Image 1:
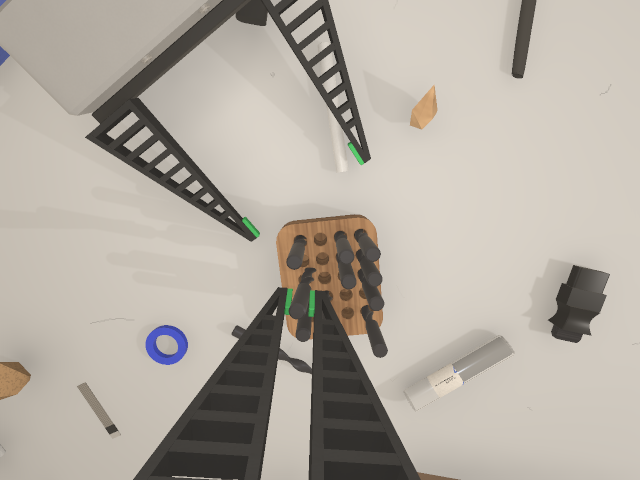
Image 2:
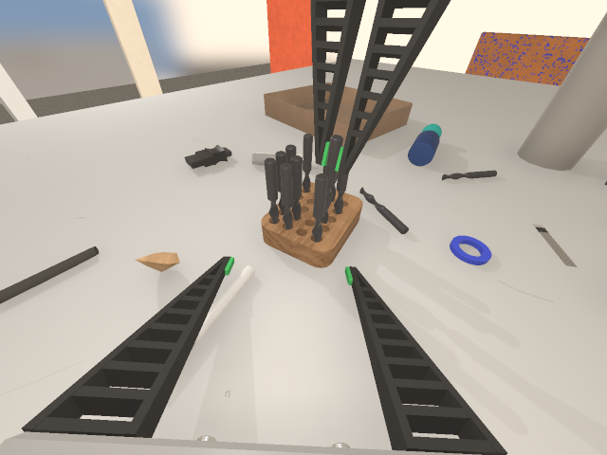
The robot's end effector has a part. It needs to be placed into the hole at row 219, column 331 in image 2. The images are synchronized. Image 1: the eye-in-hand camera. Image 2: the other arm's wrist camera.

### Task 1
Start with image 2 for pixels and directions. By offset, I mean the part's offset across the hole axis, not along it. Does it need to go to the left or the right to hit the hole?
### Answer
right
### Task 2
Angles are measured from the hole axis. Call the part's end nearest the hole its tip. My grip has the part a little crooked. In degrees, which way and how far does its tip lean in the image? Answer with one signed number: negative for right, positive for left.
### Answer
3°
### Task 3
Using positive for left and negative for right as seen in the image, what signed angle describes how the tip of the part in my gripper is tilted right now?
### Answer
3°
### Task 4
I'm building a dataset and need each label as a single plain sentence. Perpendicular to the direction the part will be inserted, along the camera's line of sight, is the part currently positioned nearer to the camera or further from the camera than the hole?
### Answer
It is positioned nearer to the camera.
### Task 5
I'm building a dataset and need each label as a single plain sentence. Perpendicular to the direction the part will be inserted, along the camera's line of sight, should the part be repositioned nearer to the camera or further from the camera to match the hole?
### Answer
It should be repositioned further from the camera.
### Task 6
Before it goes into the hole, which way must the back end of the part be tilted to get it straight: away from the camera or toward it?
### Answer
The back end must be tilted 2° away from the camera.
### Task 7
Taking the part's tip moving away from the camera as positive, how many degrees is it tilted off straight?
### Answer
2°
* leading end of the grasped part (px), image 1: (310, 270)
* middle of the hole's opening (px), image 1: (304, 280)
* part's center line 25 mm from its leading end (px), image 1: (306, 282)
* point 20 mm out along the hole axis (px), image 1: (303, 291)
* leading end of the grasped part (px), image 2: (322, 221)
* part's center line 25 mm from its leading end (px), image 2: (327, 194)
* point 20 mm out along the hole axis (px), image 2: (334, 197)
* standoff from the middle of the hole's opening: 0.4 mm
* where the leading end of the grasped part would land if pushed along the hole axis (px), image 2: (322, 221)
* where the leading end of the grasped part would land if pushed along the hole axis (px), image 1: (310, 269)
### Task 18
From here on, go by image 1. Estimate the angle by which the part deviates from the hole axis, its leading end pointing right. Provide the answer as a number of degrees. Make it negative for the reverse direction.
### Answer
3
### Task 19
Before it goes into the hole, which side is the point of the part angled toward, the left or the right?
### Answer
It's angled toward the right.
